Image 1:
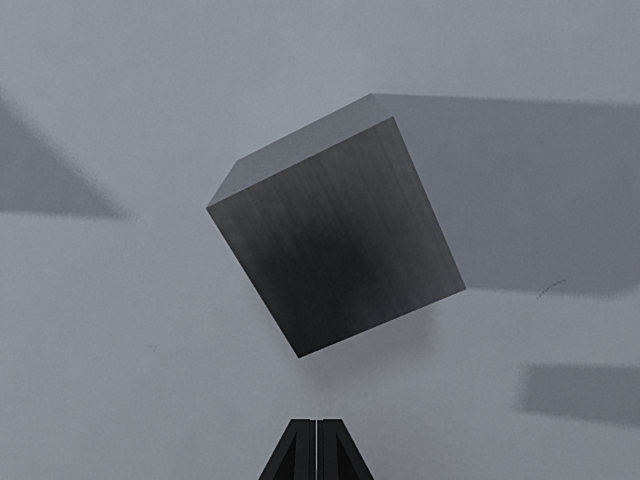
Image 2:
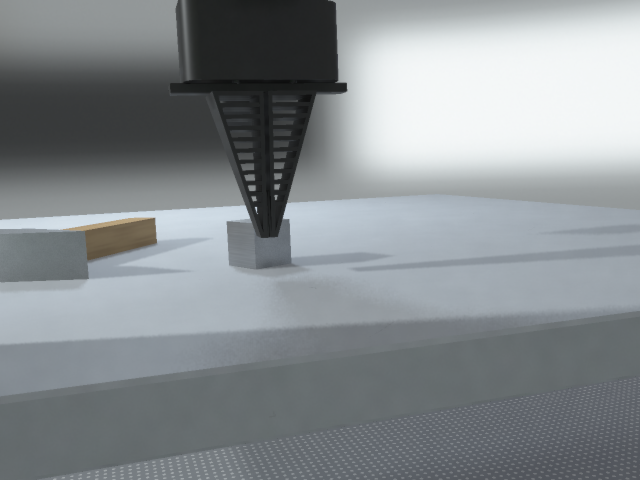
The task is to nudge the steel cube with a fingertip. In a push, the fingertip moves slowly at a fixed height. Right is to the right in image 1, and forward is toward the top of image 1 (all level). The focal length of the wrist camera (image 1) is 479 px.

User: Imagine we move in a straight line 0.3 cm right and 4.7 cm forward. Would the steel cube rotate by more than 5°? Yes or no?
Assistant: Yes

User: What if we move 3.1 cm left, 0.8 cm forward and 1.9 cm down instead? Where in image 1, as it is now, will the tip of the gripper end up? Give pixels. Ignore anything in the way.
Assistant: (188, 360)

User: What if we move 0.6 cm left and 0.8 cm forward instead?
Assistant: (287, 417)
